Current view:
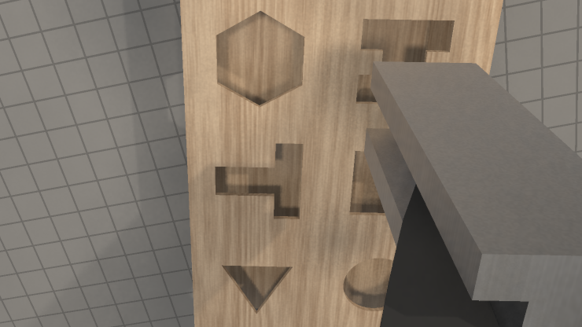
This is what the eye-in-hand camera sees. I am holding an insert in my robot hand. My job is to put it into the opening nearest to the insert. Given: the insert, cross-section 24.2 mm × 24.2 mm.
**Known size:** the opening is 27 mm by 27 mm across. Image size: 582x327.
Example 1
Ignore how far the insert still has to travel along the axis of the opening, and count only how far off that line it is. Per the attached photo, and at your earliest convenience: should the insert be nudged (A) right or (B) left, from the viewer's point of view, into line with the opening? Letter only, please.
A

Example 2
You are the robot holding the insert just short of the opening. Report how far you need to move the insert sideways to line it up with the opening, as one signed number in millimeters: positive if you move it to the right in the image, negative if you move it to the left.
+4.7 mm
